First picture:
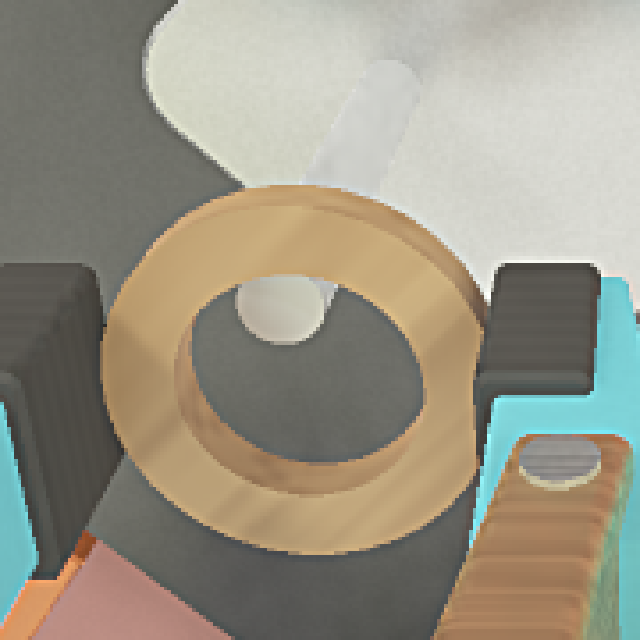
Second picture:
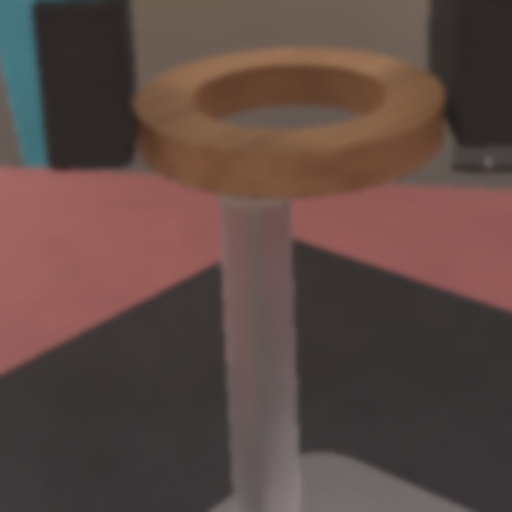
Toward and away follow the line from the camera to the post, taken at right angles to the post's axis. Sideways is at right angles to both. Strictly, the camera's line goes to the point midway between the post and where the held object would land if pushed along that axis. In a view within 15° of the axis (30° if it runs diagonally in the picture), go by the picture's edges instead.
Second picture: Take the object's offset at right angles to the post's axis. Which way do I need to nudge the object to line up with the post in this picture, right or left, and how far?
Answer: Left, 4 mm
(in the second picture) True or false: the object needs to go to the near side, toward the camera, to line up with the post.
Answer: False
